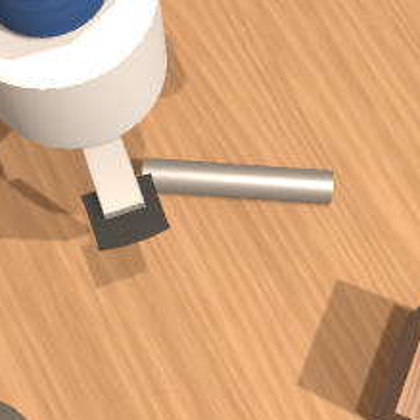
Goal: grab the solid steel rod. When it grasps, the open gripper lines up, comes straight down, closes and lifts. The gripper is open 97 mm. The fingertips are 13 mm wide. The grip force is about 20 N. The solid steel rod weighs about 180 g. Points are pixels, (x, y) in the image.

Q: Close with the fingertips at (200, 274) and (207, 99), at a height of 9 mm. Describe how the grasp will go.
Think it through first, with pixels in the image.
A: Way in: clear.
The fingers overlap it by 9 mm from their tips.
Width at the pads: 17 mm
Once gripped, the pads press on it head-on.
Weight: about 180 g
Center of mass: (237, 180), 18 mm horizontally from the middle of where it's gripped
The pads can hold that.
Answer: It's held firmly, and lifts cleanly.
